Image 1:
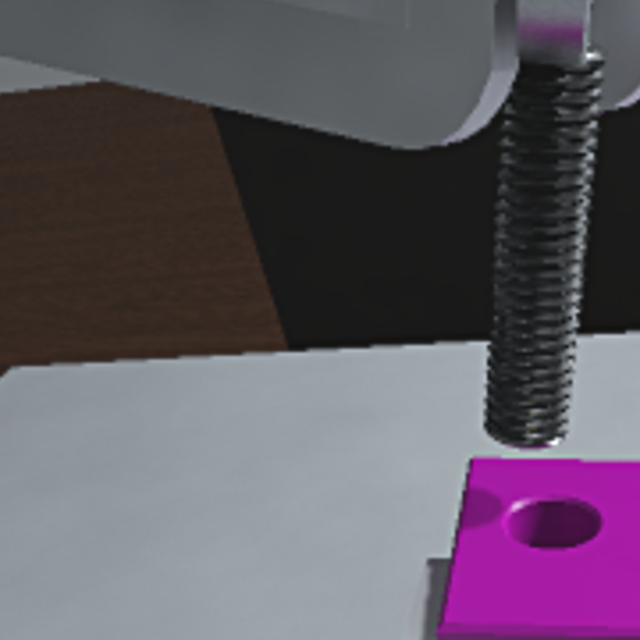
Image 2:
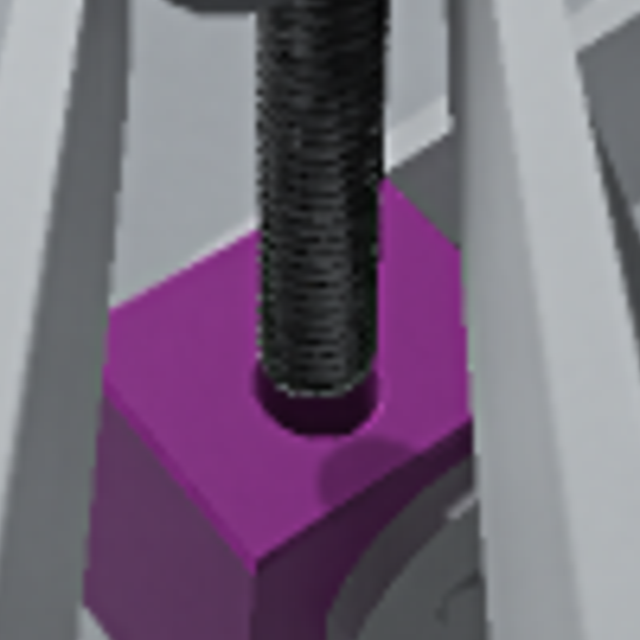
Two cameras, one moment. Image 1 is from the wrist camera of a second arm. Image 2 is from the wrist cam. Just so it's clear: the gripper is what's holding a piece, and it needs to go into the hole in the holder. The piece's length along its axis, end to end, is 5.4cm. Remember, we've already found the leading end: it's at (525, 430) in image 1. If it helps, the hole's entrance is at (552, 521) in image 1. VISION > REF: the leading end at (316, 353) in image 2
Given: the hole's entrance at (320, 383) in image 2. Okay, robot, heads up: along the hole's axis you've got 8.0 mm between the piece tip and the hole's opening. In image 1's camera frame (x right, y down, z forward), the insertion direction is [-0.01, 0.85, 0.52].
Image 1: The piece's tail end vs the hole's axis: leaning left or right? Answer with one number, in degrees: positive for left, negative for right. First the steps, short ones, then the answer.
Leading end at (525, 430)
30 mm back along its center line: (552, 95)
If it were straight, that would be at (524, 94)
The difference has a component of 28.5 px right
At about 12.67 px/mm, that's 28.5 / 12.67 = 2.2 mm
Its tail end leans asin(2.2 / 30) = 4° that way, so its leading end points left
Answer: -4
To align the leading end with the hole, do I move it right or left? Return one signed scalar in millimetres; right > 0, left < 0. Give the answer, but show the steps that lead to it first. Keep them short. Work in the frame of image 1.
Leading end at (525, 430), hole at (552, 521)
Gap along the axis ≈ 8.0 mm
Pushed straight in, it lands at (526, 504)
Its miss has a component of 26.2 px left
Scale that way ≈ 10.57 px/mm
Offset = 26.2 / 10.57 = 2.5 mm
Answer: +2.5
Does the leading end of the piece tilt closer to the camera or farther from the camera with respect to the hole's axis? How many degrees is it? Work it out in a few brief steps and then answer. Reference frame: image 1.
If it were straight, the piece would be seen about 62° from end-on
It's seen about 62° from end-on
Its tail end leans 62 - 62 = 0°
Answer: 0°
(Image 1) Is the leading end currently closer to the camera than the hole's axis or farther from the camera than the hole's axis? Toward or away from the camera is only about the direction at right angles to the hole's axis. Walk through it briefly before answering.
Image 1: leading end at (525, 430), hole at (552, 521)
Image 2: leading end at (316, 353), hole at (320, 383)
Let g be the gap along the axis, d the offset away from image 1's camera, and s the offset to the right in image 1
s ≈ -2.5 mm
In image 1 it looks 8.3 mm out along the axis: 0.84 g + 0.54 d + 0.01 s = 8.3
In image 2 it looks 1.8 mm out along the axis: 0.62 g - 0.56 d + 0.55 s = 1.8
Solving: g = 7.9 mm, d = 3.1 mm
Answer: Farther
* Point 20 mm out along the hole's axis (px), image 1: (554, 322)
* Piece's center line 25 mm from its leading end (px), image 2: (322, 62)
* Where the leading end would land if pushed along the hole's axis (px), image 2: (309, 429)
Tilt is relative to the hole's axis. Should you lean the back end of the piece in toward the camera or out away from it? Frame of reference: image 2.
toward
